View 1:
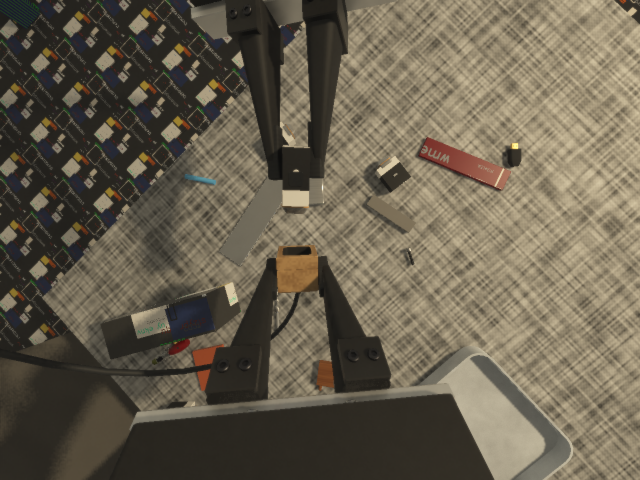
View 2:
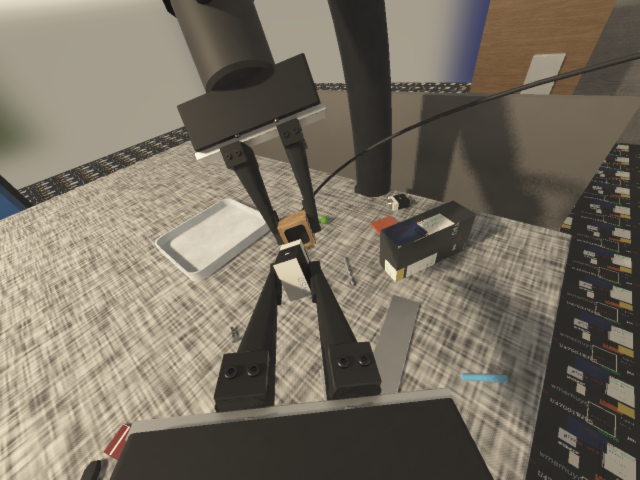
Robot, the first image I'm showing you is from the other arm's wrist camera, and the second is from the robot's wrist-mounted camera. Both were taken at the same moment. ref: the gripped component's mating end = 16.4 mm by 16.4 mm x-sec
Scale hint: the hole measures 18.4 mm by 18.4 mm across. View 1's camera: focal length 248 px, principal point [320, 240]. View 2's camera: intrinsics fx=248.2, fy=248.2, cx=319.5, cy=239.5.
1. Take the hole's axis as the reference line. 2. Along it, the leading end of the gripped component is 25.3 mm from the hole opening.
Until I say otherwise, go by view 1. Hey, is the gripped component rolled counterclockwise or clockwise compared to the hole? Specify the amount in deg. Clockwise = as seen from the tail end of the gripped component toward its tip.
counterclockwise, 1 degree
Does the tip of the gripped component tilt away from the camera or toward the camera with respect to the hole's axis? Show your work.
If it were straight, the gripped component would be seen about 81° from end-on
It's seen about 74° from end-on
Its tail end leans 81 - 74 = 7° toward the camera, so its tip points away from the camera
Answer: away
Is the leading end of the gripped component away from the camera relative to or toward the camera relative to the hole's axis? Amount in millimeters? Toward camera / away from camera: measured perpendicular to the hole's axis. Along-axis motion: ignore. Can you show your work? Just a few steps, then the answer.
View 1: tip at [295, 211], hole at [297, 250]
View 2: tip at [299, 254], hole at [297, 236]
Let g be the gap along the axis, d the offset away from view 1's camera, and s the offset to the right in view 1
s ≈ -0.3 mm
In view 1 it looks 25.3 mm out along the axis: 0.95 g + 0.3 d = 25.3
In view 2 it looks 14.1 mm out along the axis: 0.44 g + 0.83 d + 0.35 s = 14.1
Solving: g = 25.5 mm, d = 3.6 mm
Answer: away, 3.6 mm
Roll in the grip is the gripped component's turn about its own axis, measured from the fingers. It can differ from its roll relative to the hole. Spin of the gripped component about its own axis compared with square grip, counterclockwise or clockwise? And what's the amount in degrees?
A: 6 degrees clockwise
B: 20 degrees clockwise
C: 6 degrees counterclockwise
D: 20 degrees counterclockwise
D
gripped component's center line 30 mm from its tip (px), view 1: [295, 162]
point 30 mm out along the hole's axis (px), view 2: [296, 254]
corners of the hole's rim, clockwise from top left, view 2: [282, 230], [303, 223], [311, 241], [291, 248]
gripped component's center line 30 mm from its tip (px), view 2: [294, 273]
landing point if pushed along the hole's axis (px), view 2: [299, 239]
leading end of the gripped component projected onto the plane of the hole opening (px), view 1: [296, 249]
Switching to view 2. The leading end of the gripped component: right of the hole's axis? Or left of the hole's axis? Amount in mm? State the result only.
right, 1.7 mm
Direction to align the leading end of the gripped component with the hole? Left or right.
left
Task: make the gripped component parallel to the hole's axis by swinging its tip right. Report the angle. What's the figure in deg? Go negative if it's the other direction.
-5
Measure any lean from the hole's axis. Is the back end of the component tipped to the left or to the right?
left
